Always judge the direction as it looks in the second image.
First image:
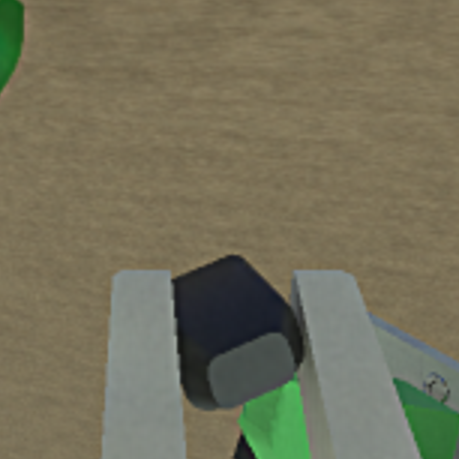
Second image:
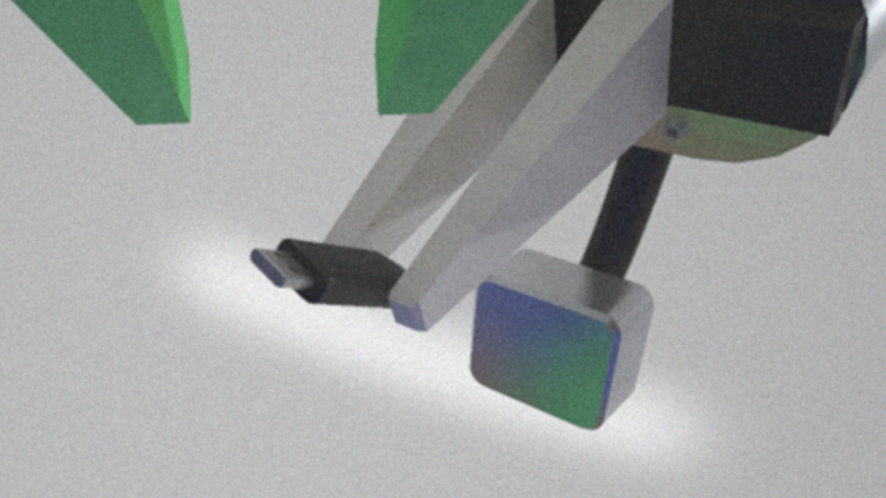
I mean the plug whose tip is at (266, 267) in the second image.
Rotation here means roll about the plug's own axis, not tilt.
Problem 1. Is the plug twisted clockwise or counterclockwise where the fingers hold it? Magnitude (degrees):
Clockwise, 19°

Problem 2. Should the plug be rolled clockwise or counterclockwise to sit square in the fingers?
Counterclockwise
